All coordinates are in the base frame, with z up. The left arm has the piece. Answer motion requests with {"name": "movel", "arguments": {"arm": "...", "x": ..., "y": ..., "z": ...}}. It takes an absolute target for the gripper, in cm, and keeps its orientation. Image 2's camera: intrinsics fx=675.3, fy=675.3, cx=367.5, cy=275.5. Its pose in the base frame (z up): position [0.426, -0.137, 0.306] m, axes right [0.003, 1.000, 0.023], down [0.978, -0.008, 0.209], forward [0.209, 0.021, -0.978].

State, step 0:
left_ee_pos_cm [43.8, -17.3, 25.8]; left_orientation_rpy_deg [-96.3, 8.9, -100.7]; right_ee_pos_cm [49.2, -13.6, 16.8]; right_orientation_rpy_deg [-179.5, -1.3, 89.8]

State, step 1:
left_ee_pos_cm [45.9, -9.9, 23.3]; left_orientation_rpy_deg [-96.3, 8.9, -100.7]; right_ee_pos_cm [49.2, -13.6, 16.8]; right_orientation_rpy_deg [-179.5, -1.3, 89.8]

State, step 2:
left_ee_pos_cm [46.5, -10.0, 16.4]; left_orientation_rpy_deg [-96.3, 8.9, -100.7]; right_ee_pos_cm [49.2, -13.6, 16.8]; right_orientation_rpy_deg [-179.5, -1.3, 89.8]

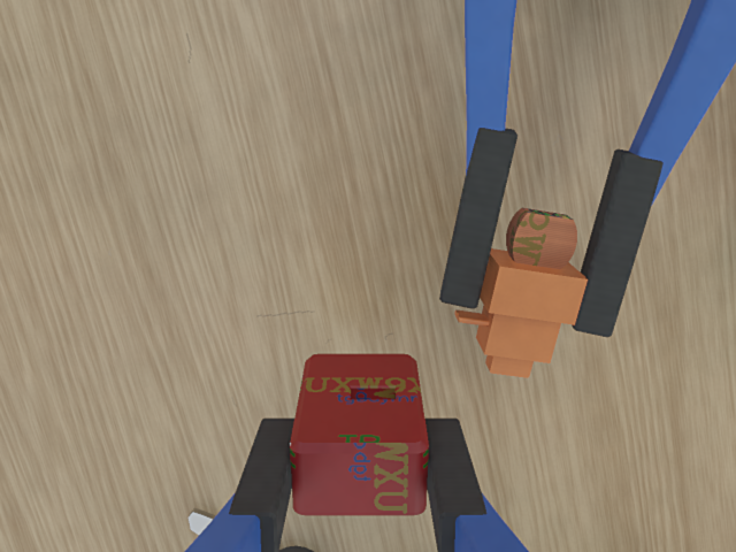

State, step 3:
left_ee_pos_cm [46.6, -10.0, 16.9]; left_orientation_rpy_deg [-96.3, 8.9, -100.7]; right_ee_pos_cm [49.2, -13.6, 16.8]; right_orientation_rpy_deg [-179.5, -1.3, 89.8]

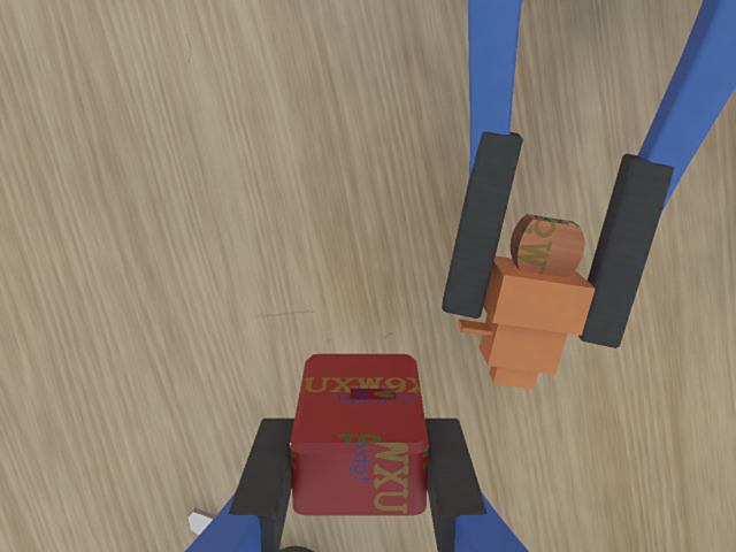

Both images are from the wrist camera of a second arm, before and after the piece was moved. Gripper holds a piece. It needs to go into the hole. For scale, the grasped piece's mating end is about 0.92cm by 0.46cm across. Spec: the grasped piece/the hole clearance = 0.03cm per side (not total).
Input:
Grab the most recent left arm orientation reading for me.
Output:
[-96.3, 8.9, -100.7]

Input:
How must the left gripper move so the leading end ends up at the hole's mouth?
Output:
{"name": "movel", "arguments": {"arm": "left", "x": 46.7, "y": -13.0, "z": 17.1}}
